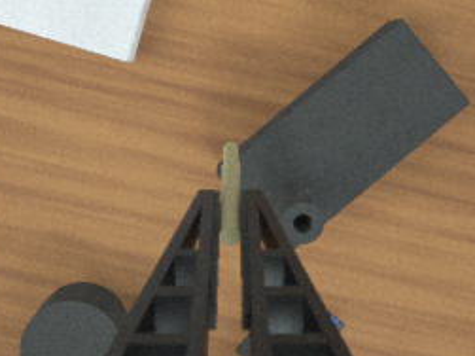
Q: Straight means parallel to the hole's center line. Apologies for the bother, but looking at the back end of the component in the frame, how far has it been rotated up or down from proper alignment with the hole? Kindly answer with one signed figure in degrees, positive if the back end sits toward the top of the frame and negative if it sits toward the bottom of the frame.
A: -10°
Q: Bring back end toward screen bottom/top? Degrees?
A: Toward screen top, 10°
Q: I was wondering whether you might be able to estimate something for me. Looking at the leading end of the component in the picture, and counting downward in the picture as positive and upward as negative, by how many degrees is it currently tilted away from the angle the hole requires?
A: -10°
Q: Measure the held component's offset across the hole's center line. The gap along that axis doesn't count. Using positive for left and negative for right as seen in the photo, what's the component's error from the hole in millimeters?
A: +20 mm
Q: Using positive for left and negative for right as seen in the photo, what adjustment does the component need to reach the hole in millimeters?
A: -20 mm
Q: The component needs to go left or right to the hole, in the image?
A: Right
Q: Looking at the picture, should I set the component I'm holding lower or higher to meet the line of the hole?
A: lower
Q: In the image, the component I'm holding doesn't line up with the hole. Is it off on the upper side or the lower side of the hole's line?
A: upper
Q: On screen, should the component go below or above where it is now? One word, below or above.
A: below
